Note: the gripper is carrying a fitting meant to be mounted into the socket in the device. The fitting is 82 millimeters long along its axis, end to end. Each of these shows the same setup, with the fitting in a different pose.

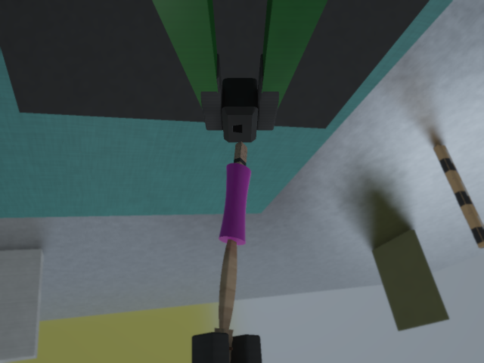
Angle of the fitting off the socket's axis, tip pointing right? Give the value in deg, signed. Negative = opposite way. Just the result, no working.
5
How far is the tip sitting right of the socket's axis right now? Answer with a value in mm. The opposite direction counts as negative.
1.5
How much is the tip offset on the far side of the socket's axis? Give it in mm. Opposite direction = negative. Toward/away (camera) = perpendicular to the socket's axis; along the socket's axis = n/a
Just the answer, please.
0.0
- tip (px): (241, 144)
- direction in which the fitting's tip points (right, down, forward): [0.08, -0.92, 0.37]
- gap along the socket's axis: 7.4 mm

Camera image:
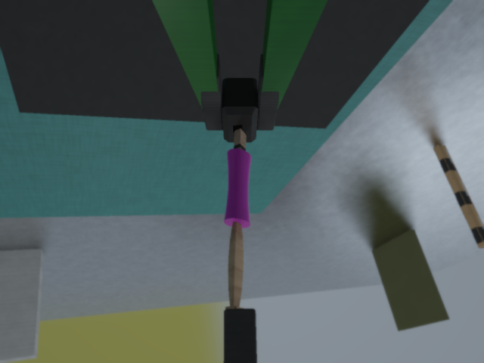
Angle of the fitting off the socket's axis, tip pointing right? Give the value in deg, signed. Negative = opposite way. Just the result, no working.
2
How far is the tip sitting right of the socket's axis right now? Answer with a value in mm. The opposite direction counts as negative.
1.1
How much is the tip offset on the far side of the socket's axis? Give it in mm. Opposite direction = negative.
1.6
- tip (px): (240, 131)
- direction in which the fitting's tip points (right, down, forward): [0.03, -0.92, 0.39]
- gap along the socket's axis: 0.2 mm

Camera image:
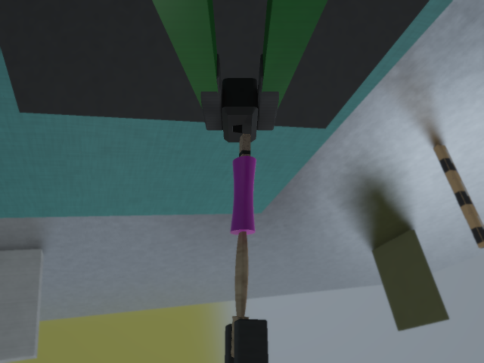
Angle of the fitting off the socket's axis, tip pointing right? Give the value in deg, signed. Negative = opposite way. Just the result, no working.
2
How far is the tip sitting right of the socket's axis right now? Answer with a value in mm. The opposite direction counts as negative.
3.0
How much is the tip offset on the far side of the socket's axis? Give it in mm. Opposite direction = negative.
-0.1
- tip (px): (244, 135)
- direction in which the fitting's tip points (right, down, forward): [0.03, -0.96, 0.29]
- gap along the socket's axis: 3.3 mm

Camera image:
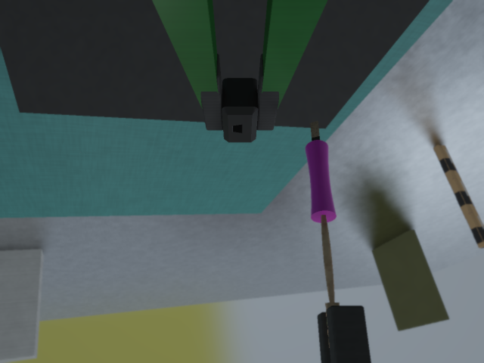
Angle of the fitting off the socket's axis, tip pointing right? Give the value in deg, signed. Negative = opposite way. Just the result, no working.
0
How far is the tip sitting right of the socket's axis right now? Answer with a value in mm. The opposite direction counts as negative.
31.0
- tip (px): (314, 124)
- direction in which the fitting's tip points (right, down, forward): [0.00, -0.90, 0.43]
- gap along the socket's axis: 0.1 mm
